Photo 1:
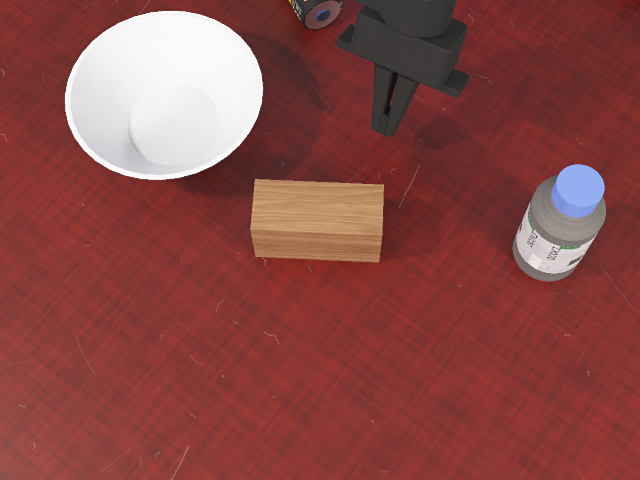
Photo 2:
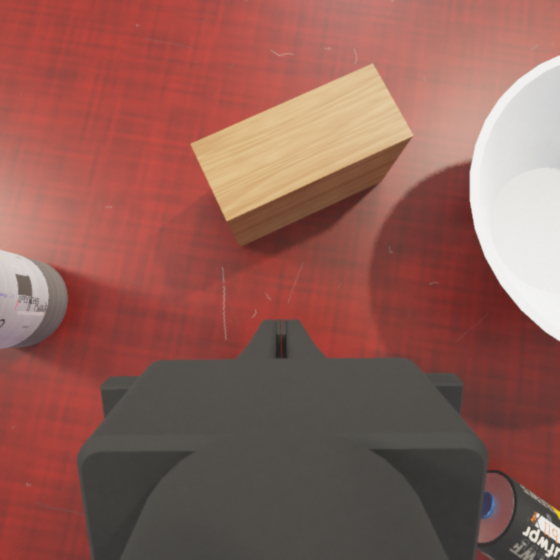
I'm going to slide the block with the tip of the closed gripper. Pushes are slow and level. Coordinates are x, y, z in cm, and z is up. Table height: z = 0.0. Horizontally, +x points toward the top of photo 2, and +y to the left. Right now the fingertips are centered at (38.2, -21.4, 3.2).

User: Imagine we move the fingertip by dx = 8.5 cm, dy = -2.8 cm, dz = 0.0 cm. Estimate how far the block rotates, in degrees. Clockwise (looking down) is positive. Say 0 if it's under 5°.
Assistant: -24
